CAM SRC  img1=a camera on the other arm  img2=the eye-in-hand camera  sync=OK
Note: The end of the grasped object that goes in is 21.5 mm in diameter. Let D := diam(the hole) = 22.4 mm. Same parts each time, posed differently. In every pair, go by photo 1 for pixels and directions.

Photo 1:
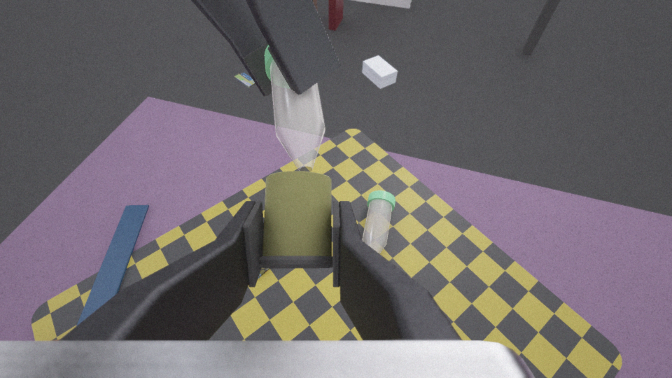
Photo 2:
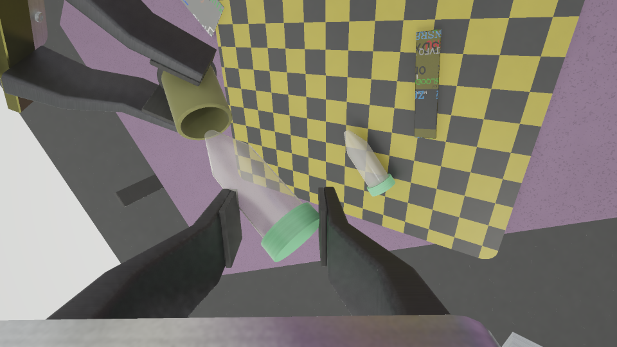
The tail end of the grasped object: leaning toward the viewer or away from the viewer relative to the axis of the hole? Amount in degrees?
15 degrees away
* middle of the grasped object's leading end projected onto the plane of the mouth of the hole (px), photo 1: [305, 180]

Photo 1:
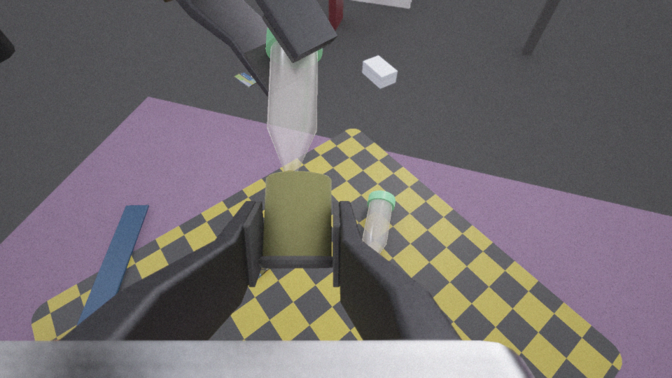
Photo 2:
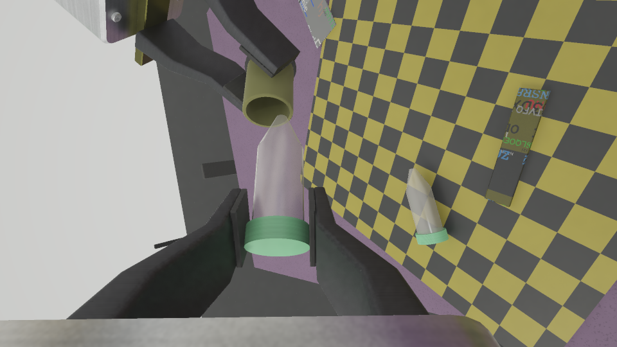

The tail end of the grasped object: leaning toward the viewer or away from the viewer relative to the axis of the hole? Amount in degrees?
0 degrees
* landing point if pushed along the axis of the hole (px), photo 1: [290, 182]

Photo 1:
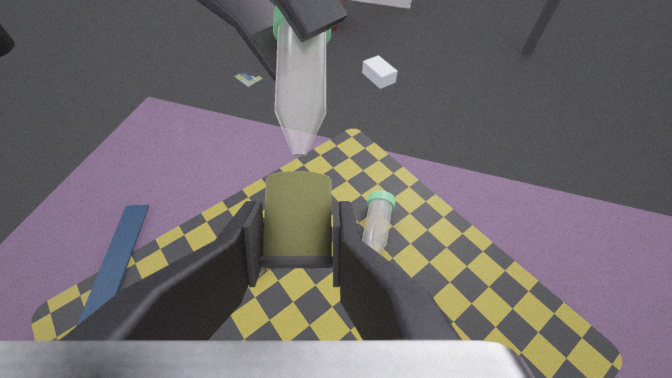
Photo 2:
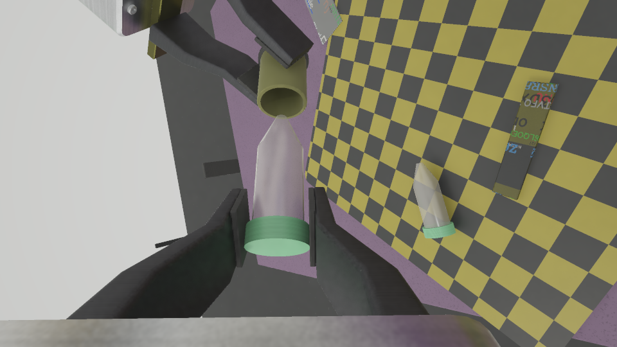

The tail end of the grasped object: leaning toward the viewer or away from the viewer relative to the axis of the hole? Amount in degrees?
0 degrees
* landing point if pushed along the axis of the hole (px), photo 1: [299, 179]
